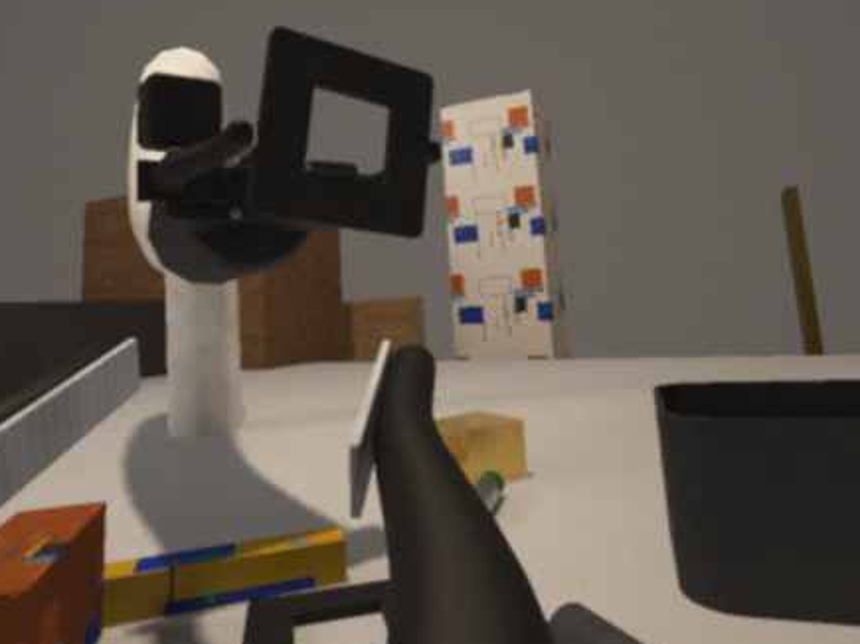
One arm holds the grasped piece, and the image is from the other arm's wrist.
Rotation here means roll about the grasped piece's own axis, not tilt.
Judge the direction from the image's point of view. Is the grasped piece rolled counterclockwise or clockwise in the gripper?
clockwise
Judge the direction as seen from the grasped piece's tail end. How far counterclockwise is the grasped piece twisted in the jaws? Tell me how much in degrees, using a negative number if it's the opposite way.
8
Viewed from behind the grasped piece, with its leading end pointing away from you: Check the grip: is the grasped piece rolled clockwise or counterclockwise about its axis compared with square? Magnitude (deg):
counterclockwise, 8°
